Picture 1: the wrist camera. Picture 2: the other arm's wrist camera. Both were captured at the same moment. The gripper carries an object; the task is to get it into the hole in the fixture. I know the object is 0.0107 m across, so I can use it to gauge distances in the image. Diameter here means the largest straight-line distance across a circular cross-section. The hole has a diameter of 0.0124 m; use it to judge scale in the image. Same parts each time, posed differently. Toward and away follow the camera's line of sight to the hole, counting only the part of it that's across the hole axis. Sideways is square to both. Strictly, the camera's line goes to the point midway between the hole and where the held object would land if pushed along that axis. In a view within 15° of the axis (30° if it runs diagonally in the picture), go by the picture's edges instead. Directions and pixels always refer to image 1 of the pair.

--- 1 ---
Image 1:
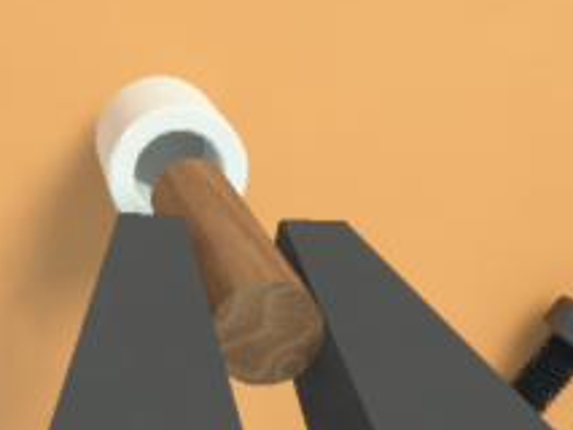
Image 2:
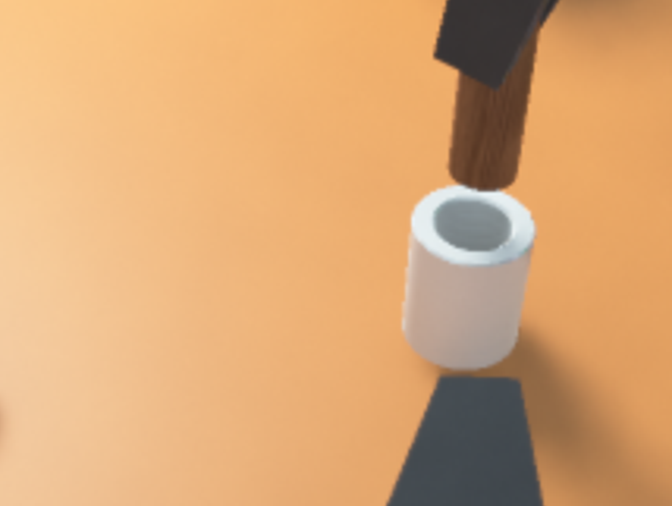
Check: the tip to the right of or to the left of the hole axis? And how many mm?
right, 0.1 mm
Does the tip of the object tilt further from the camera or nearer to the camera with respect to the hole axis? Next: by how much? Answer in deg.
0°
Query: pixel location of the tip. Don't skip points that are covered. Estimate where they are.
(191, 197)
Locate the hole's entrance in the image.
(178, 175)
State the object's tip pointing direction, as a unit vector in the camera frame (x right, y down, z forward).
[-0.02, -0.33, 0.94]

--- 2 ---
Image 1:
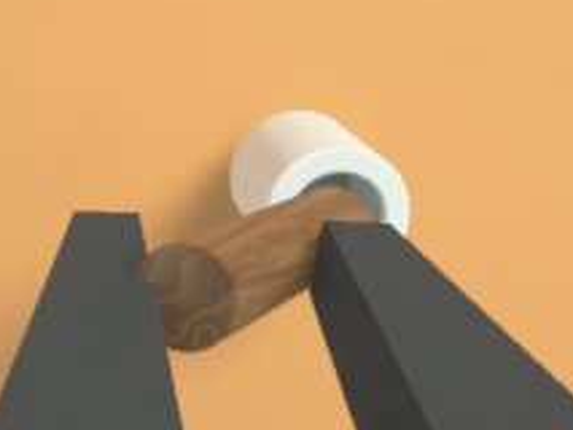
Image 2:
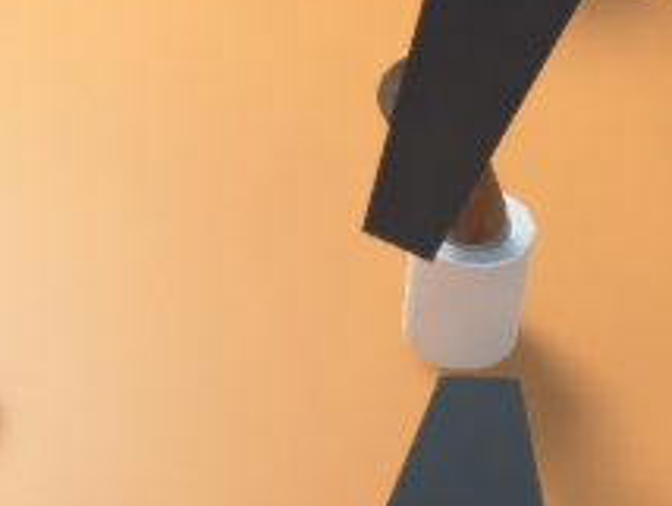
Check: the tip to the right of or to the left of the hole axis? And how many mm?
left, 1.8 mm
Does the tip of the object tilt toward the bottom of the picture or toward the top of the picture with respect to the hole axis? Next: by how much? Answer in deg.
down, 6°
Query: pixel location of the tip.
(330, 227)
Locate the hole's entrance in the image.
(336, 220)
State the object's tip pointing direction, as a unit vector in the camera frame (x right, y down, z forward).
[0.52, -0.17, 0.84]

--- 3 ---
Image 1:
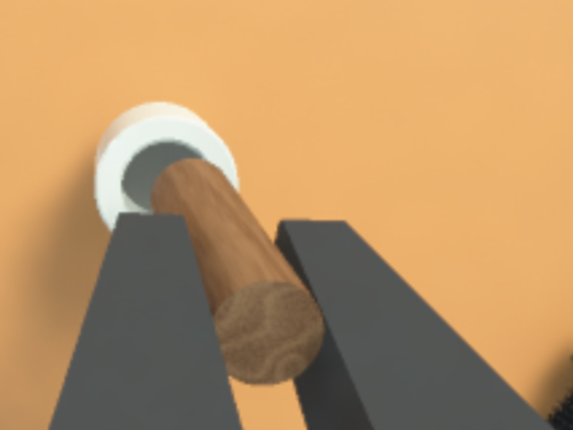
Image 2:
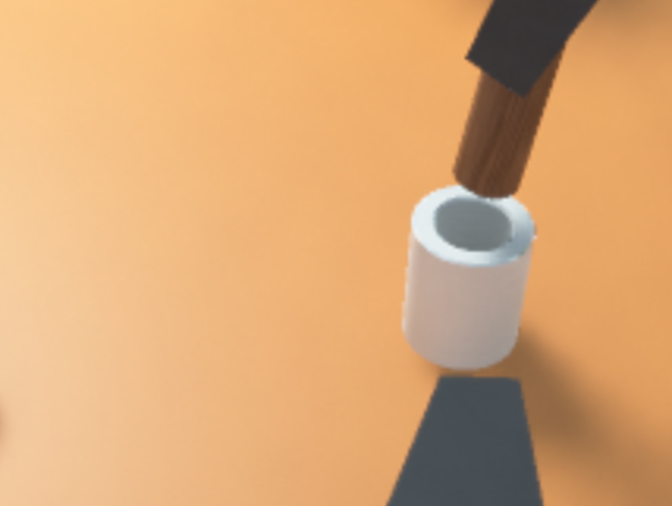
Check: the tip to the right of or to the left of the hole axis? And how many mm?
right, 2.8 mm
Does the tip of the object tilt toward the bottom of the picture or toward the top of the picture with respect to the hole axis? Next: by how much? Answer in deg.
up, 7°
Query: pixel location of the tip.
(191, 197)
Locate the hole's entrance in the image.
(166, 187)
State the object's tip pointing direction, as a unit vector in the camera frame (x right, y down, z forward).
[-0.02, -0.33, 0.94]
